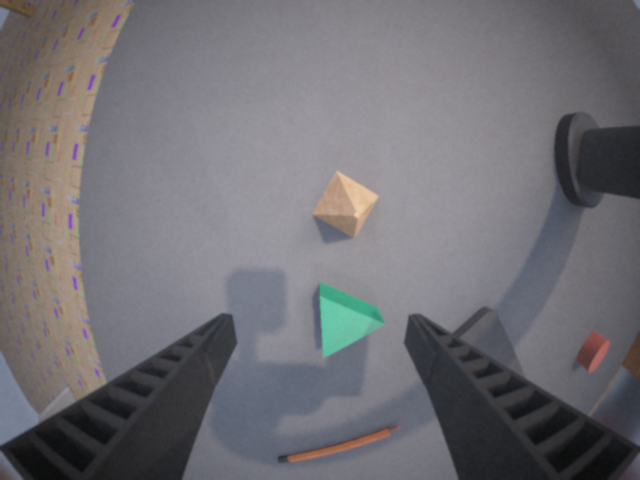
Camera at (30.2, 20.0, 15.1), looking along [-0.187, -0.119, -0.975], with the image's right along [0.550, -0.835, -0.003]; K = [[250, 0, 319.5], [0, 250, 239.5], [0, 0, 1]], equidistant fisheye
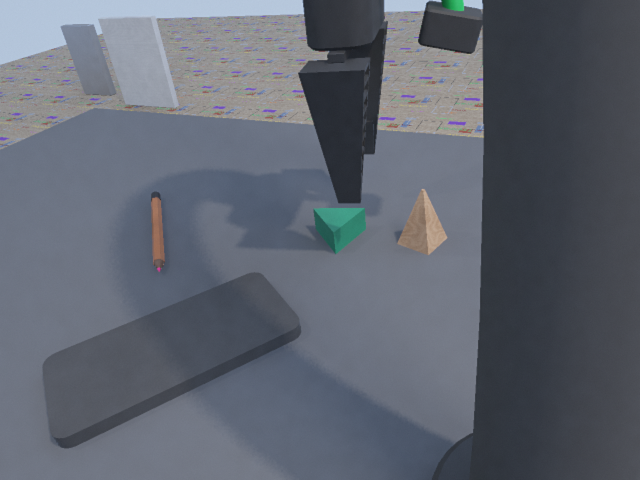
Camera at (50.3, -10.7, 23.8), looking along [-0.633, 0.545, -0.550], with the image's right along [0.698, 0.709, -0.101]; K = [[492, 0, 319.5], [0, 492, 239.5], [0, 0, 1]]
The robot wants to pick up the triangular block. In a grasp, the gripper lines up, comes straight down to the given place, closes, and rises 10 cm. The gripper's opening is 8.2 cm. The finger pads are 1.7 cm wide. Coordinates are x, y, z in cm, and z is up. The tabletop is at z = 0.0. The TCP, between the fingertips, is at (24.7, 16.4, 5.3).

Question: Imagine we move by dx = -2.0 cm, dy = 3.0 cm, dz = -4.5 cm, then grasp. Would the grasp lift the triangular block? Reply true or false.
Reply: false

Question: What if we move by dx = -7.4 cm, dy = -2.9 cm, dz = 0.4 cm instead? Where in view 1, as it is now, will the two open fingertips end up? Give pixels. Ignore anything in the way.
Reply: (232, 424) and (360, 430)

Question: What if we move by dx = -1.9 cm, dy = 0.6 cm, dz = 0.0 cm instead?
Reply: (212, 346) and (372, 351)

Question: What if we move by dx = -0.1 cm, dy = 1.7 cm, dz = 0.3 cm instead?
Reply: (202, 313) and (378, 318)

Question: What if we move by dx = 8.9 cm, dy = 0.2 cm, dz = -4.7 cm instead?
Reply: (331, 167) and (459, 174)

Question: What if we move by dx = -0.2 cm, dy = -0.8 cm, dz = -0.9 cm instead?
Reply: (251, 330) and (408, 328)

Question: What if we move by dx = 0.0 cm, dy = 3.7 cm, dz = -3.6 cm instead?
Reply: (203, 264) and (338, 266)

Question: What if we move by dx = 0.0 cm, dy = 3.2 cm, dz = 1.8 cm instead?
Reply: (162, 309) and (359, 320)
